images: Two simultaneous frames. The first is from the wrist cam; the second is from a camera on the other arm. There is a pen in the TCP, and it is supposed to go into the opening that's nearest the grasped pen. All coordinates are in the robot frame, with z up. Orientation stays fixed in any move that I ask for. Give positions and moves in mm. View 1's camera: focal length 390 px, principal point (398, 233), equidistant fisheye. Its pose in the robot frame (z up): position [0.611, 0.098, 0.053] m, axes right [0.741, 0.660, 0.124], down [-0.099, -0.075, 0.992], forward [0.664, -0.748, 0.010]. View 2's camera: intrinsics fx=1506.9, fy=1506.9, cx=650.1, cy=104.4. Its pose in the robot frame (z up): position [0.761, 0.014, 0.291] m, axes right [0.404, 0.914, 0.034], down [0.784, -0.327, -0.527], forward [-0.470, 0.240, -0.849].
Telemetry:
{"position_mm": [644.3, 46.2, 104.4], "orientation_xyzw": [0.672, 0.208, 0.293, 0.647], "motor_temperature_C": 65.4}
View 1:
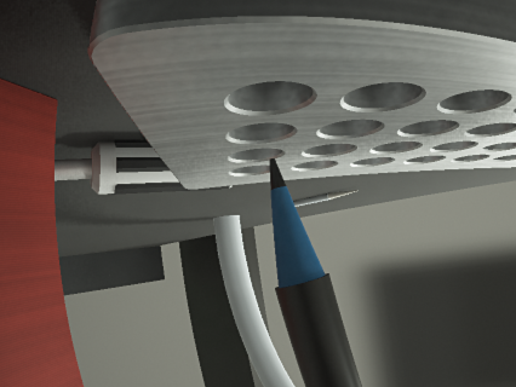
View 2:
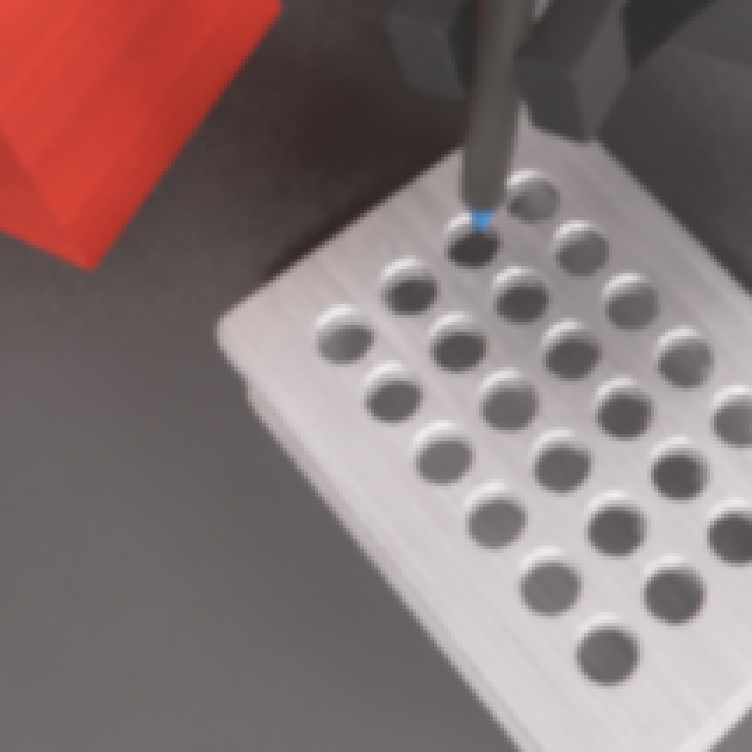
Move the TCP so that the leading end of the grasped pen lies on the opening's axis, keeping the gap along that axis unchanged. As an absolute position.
[643.4, 44.9, 104.4]
